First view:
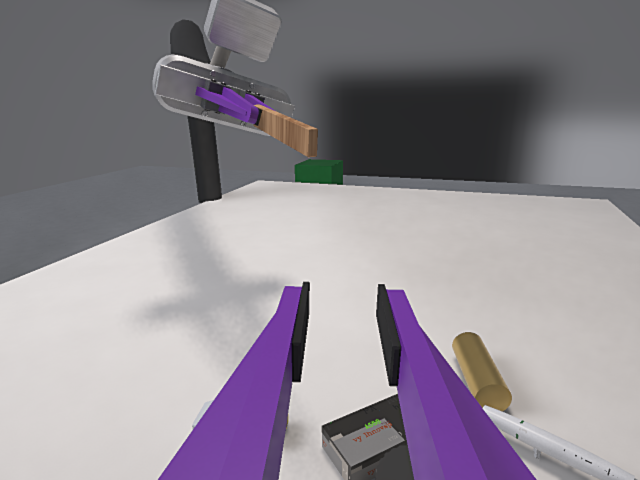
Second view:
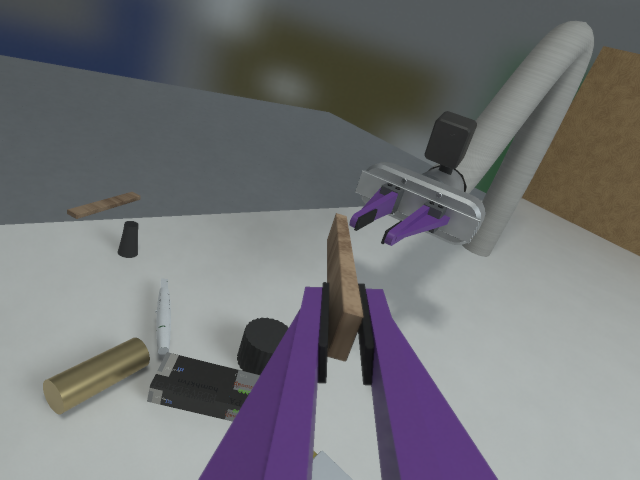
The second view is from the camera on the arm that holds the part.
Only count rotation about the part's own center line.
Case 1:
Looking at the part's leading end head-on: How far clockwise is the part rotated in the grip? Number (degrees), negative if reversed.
-16
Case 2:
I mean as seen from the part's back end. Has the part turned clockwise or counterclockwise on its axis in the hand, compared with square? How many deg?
16° clockwise
